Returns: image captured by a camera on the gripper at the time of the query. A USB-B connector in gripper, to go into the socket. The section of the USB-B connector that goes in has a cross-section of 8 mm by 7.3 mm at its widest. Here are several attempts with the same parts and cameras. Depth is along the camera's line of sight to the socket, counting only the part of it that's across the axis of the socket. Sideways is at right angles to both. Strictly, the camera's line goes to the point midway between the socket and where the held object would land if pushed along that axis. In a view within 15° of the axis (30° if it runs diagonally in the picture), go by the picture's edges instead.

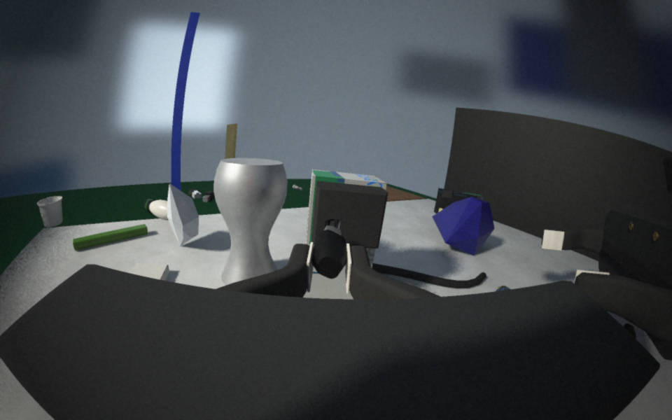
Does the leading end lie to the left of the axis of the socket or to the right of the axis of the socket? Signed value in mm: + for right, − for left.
-1.5

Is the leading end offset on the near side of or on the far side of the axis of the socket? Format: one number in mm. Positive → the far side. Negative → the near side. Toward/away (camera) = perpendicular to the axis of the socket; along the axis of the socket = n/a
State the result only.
0.3

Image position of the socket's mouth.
(332, 226)

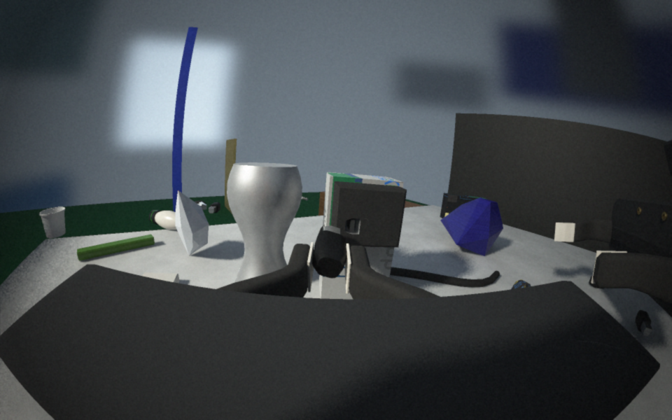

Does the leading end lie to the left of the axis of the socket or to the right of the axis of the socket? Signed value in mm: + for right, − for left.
-11.7

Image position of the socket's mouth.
(352, 226)

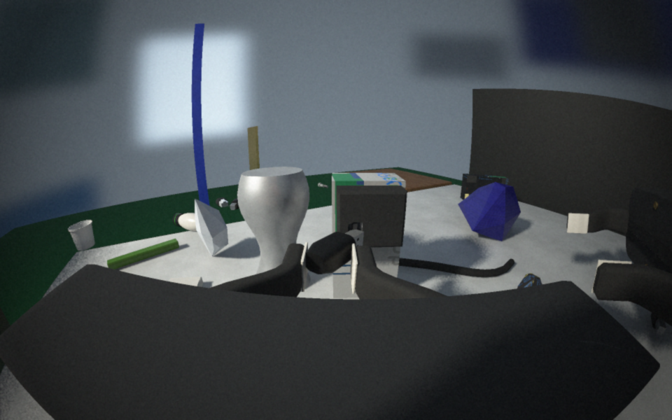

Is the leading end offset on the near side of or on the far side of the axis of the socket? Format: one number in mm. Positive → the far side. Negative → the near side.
-1.3

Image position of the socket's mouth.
(355, 229)

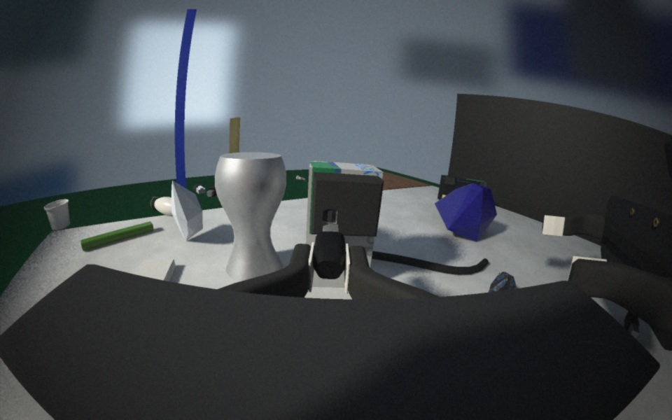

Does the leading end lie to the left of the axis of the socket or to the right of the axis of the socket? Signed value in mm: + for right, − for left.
-0.8

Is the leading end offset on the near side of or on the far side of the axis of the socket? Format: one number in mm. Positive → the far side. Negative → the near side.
3.1

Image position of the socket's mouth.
(329, 216)

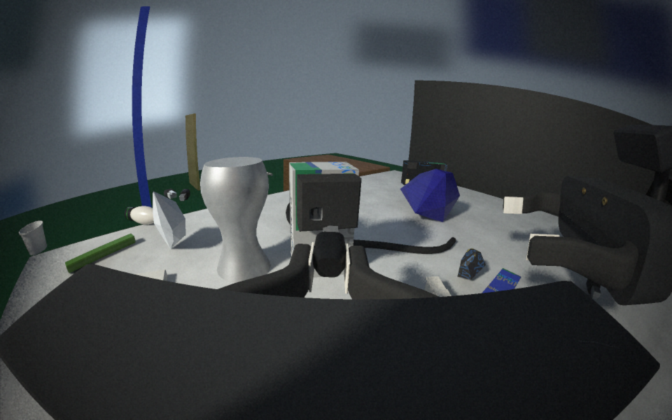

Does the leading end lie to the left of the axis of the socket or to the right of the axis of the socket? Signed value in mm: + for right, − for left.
2.3

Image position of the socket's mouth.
(315, 214)

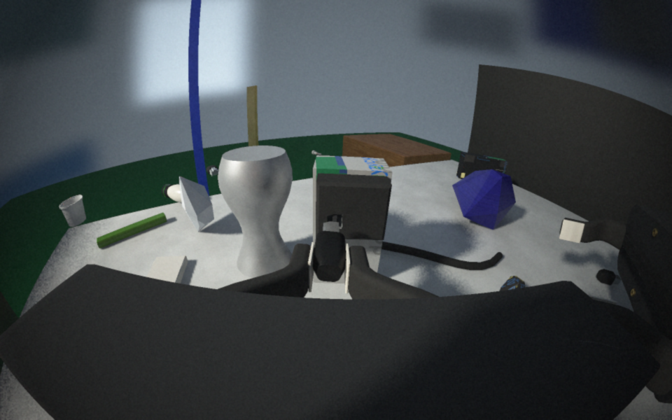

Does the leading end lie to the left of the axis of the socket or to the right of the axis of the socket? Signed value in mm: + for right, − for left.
-2.0

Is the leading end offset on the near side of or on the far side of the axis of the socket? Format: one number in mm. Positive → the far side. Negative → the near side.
-0.4

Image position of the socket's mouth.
(334, 221)

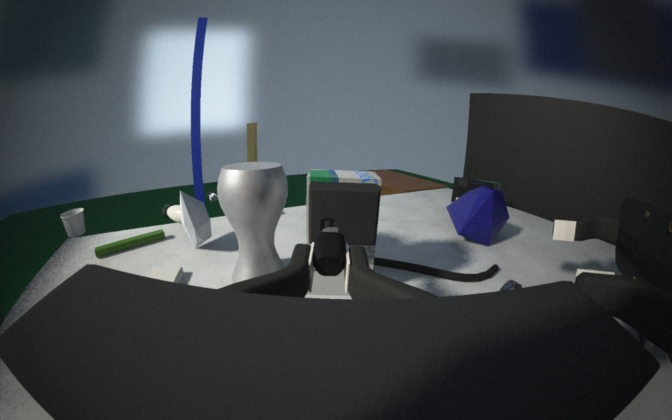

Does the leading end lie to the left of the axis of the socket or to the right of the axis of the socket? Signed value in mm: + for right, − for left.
2.0

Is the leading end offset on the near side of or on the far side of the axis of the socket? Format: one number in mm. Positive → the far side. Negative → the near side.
0.4

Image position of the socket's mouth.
(326, 225)
